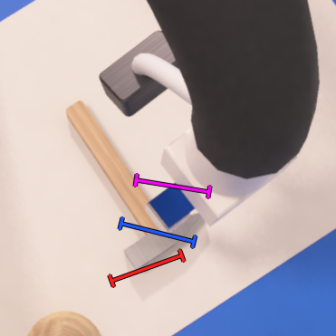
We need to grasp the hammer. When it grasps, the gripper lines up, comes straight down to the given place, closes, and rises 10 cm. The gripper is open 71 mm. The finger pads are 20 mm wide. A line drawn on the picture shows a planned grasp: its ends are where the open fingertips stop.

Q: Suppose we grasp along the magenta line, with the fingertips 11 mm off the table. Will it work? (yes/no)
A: no
